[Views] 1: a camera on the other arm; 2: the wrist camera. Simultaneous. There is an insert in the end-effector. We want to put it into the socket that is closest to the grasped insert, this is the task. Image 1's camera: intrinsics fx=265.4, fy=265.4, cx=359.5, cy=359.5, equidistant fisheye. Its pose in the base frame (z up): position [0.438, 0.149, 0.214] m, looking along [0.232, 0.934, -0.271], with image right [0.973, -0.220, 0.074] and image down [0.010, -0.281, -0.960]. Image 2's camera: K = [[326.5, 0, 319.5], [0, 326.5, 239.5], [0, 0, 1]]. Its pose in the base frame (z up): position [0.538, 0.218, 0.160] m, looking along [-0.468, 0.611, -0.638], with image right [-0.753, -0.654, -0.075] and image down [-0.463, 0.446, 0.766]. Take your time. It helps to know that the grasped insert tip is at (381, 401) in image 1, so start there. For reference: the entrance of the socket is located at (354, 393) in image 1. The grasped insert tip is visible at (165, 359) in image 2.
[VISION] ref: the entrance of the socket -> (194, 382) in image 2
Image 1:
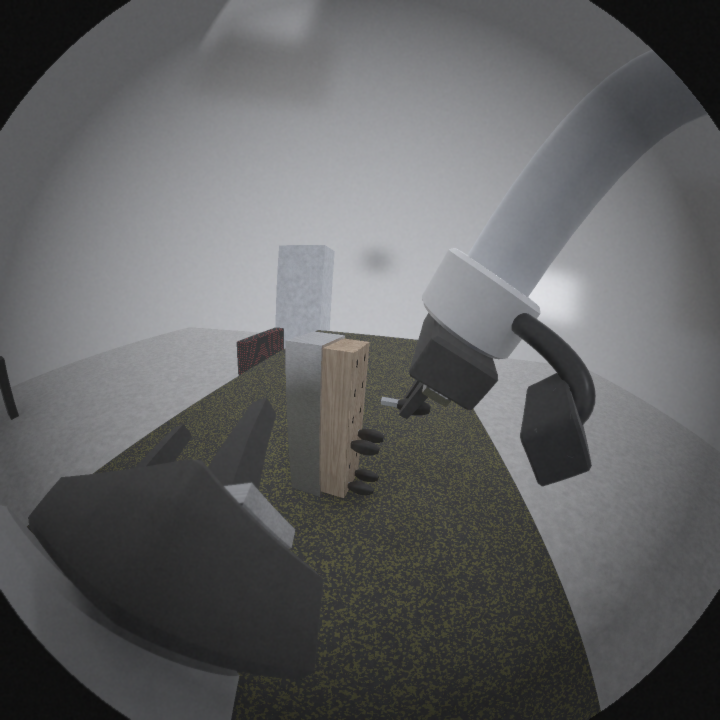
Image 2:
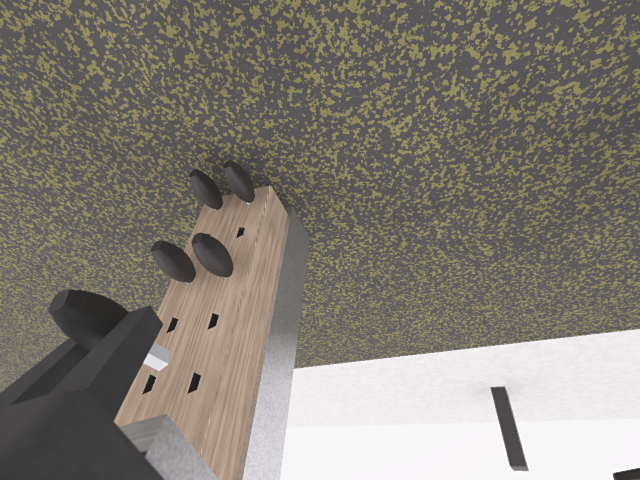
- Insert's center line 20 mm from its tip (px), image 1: (405, 405)
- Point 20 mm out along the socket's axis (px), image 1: (377, 397)
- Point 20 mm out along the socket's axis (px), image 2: (161, 365)
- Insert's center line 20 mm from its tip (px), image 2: (120, 334)
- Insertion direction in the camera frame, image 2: [0.32, 0.62, 0.71]
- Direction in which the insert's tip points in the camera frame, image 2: [0.32, 0.62, 0.71]
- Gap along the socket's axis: 25.3 mm
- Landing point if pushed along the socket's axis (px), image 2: (207, 382)
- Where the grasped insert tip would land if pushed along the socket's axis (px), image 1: (352, 395)
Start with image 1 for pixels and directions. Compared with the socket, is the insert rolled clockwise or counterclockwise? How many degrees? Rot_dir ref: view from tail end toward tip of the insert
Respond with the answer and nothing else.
Counterclockwise, 19°
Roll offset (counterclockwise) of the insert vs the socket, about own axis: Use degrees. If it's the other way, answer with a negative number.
19
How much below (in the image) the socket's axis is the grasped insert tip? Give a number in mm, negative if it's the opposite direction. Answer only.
2.4
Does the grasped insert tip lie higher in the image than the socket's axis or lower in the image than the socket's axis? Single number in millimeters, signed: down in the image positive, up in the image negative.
2.4
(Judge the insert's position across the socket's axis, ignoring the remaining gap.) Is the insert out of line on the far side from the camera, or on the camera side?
On the camera side, 5.4 mm.
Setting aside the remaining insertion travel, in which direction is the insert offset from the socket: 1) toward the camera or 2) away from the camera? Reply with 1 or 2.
1
